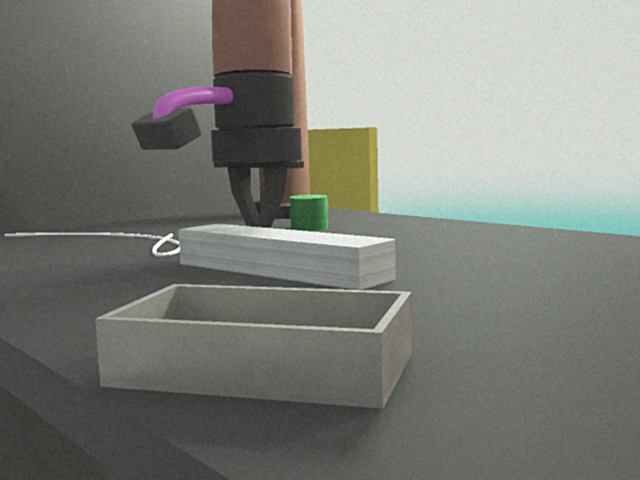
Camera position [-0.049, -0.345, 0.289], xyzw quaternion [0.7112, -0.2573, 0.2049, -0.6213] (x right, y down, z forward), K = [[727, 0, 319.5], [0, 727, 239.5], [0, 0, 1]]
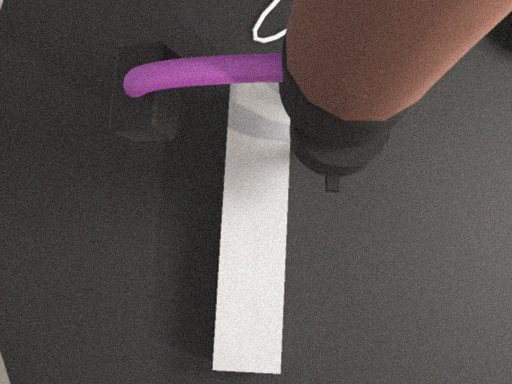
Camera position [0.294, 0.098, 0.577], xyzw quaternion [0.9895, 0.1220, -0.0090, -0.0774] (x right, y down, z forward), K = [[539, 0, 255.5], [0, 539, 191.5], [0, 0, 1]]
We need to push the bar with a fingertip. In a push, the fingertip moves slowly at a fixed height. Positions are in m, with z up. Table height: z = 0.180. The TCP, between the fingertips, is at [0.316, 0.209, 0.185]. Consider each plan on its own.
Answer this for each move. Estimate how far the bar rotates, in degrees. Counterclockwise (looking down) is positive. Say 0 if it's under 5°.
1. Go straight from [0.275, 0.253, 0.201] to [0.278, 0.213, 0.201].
0
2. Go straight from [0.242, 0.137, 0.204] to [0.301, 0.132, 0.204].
0
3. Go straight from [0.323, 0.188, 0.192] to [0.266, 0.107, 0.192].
0
